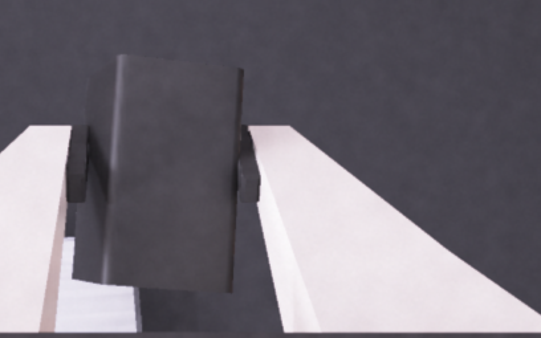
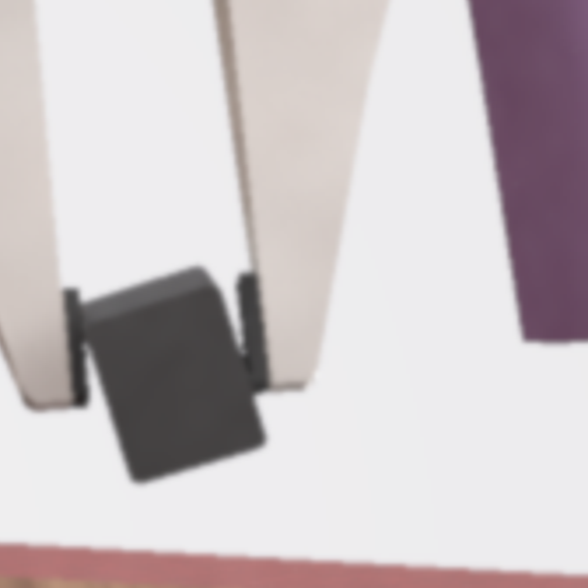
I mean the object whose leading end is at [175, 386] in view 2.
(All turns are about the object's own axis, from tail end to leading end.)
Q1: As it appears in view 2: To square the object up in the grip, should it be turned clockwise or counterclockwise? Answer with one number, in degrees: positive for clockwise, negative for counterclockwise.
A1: 14
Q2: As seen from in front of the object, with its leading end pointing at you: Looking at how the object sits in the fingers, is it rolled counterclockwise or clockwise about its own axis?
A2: counterclockwise
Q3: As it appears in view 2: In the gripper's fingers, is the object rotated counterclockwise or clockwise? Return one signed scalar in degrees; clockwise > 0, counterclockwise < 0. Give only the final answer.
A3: -14
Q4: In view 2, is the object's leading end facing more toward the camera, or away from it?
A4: toward
